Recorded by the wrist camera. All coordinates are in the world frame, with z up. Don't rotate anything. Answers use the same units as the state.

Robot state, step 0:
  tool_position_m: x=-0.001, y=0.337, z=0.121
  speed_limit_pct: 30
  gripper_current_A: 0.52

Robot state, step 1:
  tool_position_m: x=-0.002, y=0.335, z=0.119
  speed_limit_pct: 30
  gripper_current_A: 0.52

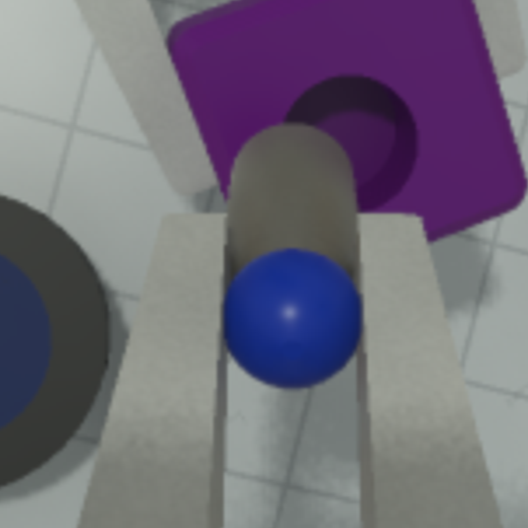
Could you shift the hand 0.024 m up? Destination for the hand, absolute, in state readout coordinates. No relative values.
x=-0.002, y=0.335, z=0.143
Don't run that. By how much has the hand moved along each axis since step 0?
x=-0.001, y=-0.002, z=-0.002
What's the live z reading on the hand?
0.119
